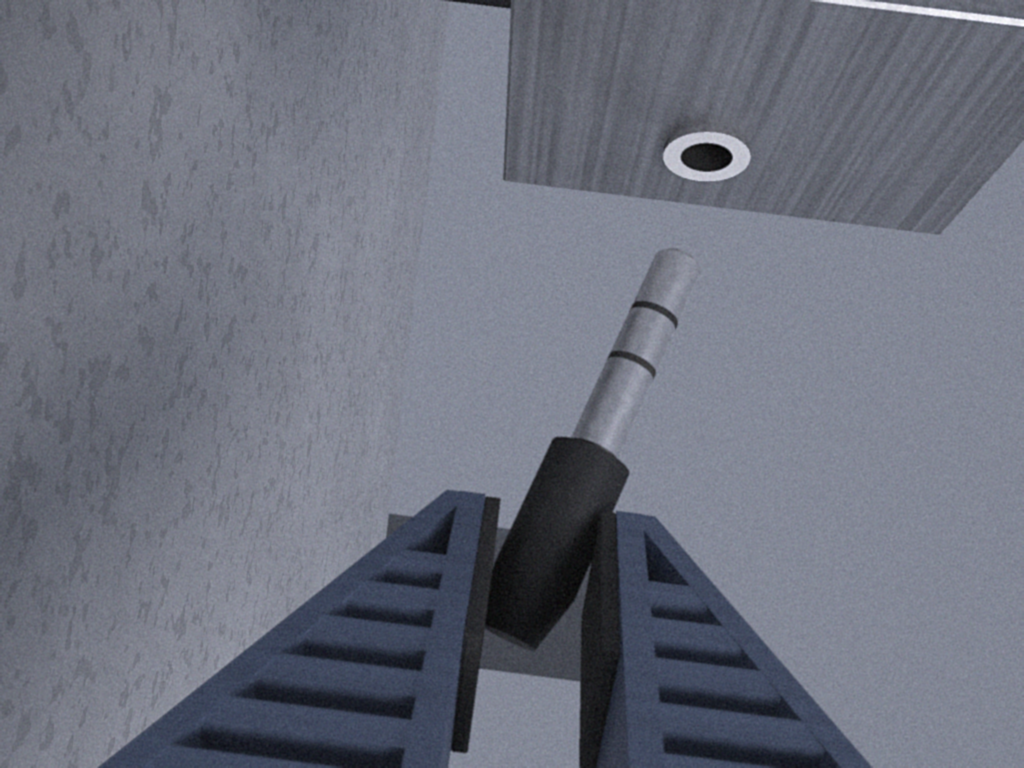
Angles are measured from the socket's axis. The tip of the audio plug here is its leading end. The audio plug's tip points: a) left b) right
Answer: b

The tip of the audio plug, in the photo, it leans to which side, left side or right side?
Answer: right

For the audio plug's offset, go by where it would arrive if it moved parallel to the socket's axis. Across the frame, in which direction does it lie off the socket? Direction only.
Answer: left

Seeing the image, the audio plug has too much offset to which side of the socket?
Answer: The left

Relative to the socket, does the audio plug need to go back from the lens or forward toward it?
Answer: Forward toward the lens, 3.0 mm.

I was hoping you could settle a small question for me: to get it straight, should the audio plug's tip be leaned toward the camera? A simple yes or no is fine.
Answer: Yes
